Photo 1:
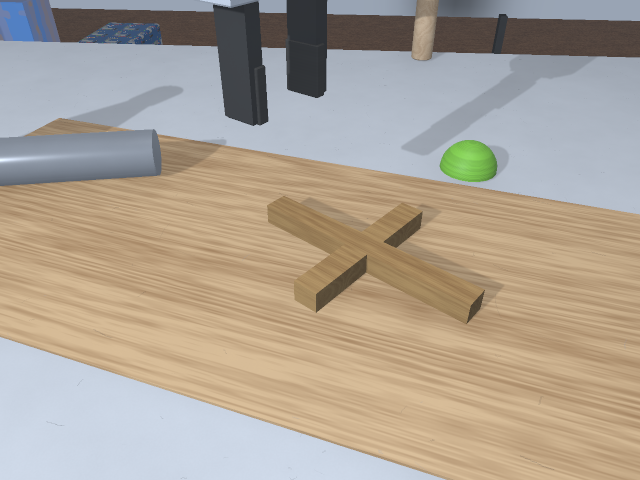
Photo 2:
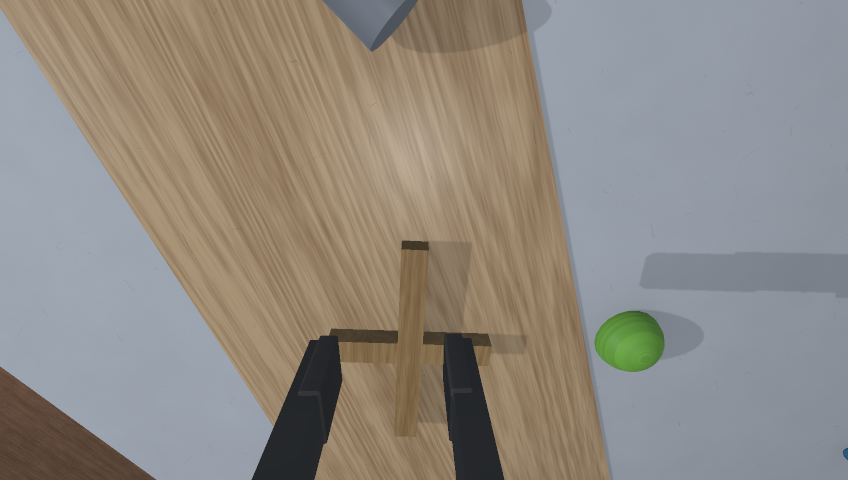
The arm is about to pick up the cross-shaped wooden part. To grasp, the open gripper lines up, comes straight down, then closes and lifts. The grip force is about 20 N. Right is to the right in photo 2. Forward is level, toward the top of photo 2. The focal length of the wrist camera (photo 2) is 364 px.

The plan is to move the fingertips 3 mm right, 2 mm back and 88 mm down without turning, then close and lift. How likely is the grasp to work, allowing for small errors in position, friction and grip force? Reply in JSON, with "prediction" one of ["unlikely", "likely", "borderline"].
{"prediction": "likely"}

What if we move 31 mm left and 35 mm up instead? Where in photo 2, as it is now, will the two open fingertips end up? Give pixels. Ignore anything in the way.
[224, 431] and [356, 428]

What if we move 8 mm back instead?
[342, 373] and [442, 372]

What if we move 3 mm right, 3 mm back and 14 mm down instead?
[352, 343] and [446, 341]
